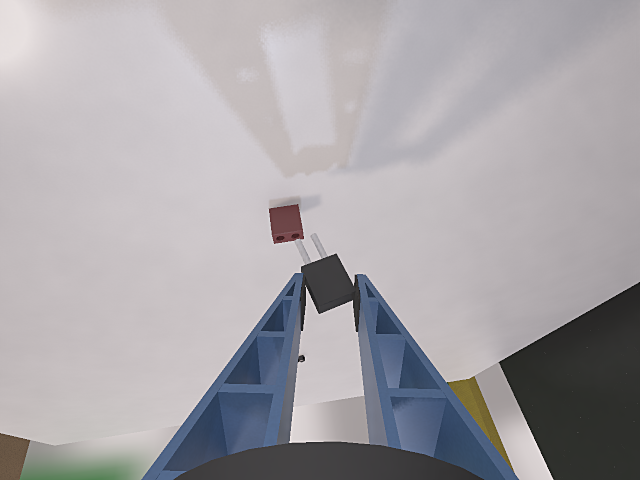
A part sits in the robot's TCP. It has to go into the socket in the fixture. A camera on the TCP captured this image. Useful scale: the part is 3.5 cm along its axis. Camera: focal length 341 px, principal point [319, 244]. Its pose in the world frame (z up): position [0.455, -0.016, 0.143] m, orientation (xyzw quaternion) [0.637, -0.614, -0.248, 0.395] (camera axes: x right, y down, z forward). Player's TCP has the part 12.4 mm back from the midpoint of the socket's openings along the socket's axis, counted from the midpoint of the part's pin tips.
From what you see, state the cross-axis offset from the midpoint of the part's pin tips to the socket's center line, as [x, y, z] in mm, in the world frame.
[-15.4, 5.8, 0.0]
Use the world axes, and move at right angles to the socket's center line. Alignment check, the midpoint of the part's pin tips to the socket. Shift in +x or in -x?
-x
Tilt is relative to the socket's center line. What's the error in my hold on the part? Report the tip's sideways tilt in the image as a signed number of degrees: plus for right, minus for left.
-14°
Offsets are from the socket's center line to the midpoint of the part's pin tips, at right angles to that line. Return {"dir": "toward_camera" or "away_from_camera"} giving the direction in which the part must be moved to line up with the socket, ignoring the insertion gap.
{"dir": "away_from_camera"}
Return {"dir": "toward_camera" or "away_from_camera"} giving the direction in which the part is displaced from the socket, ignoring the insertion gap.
{"dir": "toward_camera"}
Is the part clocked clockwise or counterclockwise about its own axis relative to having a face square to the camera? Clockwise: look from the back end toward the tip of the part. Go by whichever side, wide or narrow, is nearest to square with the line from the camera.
Clockwise
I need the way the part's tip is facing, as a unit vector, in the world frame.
[0.02, 0.24, -0.97]
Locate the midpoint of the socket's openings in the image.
[288, 237]
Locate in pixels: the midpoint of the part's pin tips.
[305, 238]
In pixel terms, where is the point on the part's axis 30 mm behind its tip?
[332, 292]
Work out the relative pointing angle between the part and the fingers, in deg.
41°
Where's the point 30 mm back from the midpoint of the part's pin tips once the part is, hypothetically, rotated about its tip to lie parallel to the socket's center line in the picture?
[316, 295]
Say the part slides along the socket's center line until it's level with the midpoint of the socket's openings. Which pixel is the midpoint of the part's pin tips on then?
[301, 217]
